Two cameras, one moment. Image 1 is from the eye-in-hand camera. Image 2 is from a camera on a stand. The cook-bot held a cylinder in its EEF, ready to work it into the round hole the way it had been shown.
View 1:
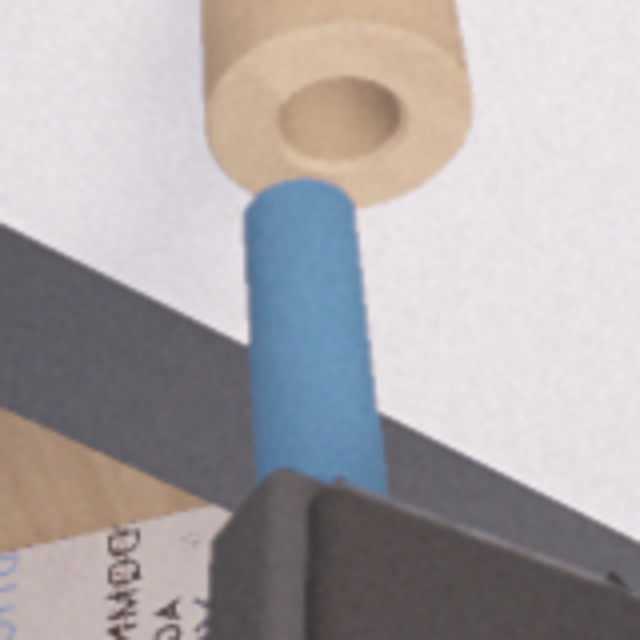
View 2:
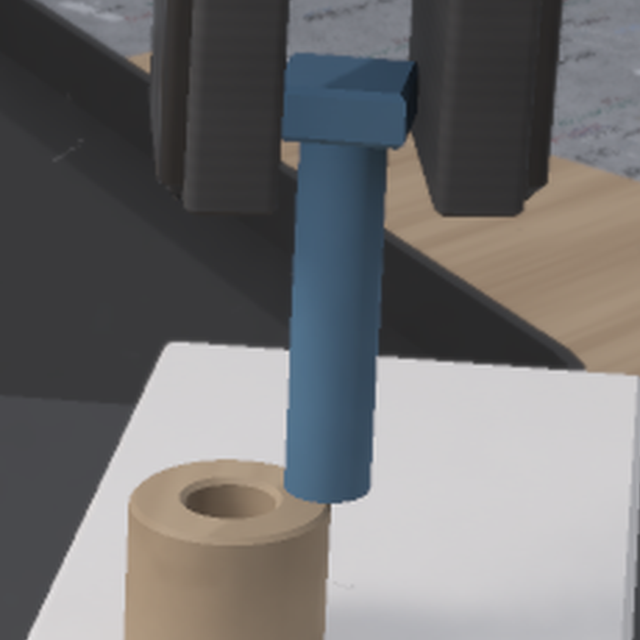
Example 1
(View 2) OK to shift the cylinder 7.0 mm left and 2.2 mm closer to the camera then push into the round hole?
Yes. It's already straight, so go ahead.
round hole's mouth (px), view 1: (340, 125)
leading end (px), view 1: (299, 218)
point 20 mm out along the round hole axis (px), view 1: (377, 473)
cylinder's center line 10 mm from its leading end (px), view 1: (312, 380)
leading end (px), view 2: (327, 485)
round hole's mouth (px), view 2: (230, 497)
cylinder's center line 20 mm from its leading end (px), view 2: (340, 226)
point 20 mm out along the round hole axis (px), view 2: (242, 235)
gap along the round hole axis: 0.2 mm
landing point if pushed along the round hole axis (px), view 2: (327, 487)
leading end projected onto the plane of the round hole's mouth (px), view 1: (299, 215)
